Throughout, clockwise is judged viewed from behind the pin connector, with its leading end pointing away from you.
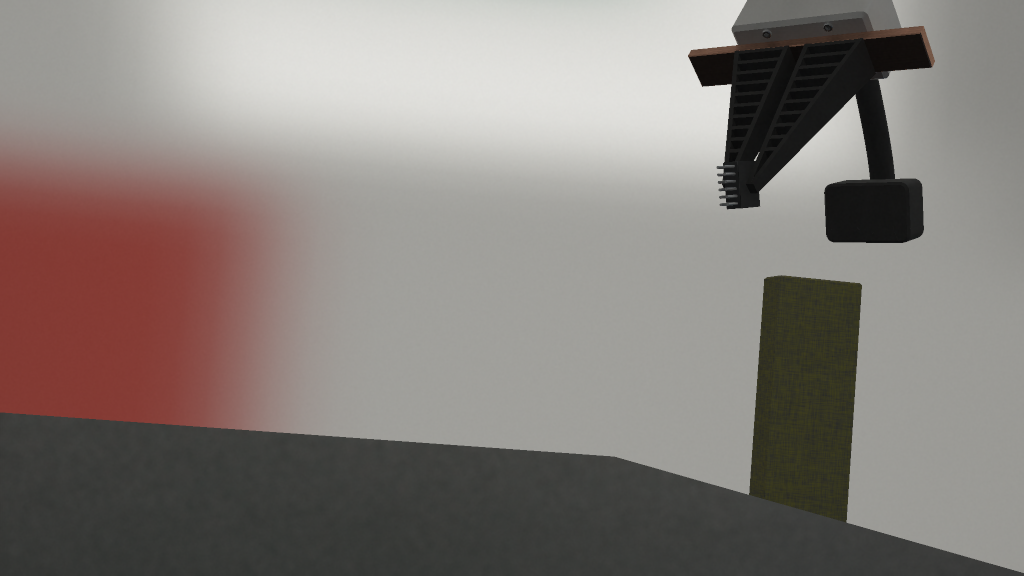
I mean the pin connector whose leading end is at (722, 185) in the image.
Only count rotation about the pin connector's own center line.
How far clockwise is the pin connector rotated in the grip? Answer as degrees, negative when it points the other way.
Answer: +4
